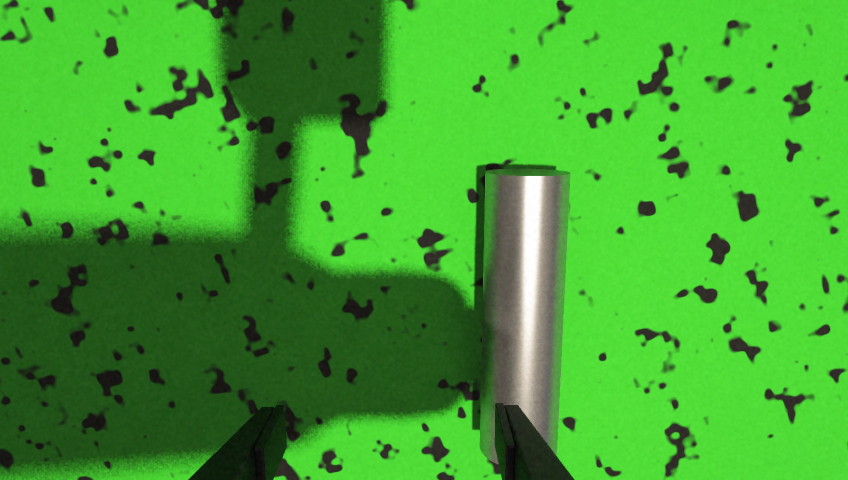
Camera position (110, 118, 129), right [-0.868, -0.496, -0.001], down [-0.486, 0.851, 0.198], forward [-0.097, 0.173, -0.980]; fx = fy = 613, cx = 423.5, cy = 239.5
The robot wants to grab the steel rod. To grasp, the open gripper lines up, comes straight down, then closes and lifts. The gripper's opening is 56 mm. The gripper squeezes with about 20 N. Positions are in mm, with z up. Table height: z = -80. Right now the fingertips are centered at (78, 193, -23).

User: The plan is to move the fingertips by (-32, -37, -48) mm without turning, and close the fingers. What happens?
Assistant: It's held firmly, and lifts cleanly.
